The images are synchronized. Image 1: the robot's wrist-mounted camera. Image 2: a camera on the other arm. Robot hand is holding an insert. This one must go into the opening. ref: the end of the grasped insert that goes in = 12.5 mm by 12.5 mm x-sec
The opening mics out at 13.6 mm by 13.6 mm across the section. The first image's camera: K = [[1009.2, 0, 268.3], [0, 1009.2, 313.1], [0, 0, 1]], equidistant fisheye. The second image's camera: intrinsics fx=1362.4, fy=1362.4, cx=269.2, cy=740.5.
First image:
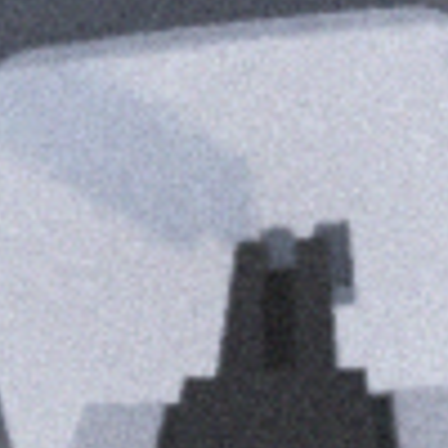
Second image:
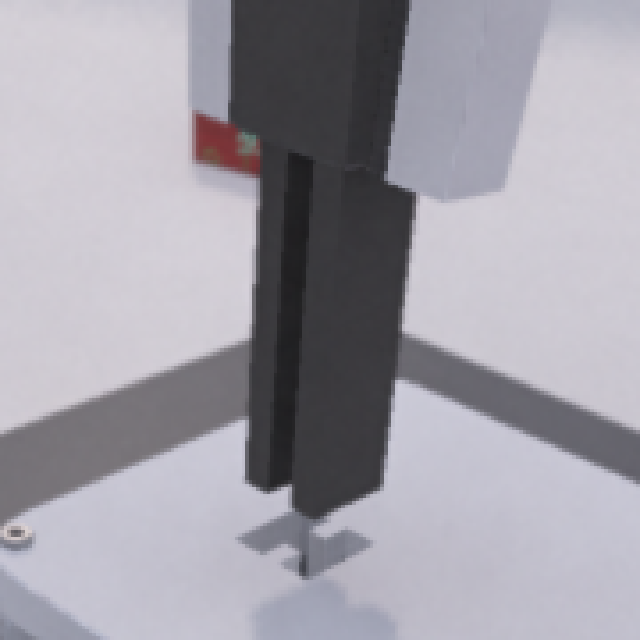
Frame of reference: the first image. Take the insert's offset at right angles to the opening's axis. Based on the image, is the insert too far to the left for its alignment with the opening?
Yes
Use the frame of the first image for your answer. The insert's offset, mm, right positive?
-3 mm
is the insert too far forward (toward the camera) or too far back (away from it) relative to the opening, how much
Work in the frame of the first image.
too far forward, 2 mm
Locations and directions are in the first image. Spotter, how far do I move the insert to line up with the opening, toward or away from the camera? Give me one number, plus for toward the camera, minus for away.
-2 mm
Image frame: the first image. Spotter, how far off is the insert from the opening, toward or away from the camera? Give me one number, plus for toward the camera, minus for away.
+2 mm
